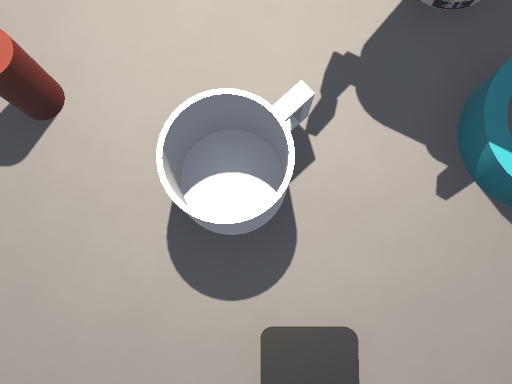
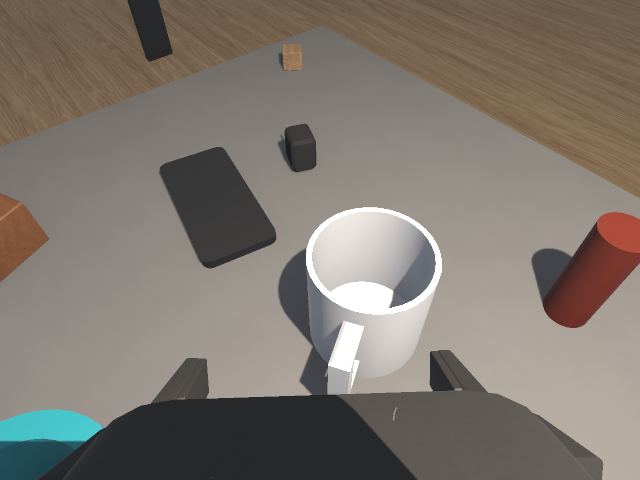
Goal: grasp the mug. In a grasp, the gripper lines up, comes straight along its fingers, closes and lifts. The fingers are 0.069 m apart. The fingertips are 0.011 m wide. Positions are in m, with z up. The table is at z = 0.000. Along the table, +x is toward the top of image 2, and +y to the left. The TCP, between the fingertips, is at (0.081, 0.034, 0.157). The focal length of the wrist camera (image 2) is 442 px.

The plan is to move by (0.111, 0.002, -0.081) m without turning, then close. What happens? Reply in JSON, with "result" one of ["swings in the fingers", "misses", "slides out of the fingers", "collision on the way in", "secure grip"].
{"result": "secure grip"}

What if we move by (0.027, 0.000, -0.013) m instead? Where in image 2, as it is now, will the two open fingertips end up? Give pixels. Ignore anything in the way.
(227, 320) and (411, 314)

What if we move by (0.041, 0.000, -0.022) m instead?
(235, 300) and (404, 295)
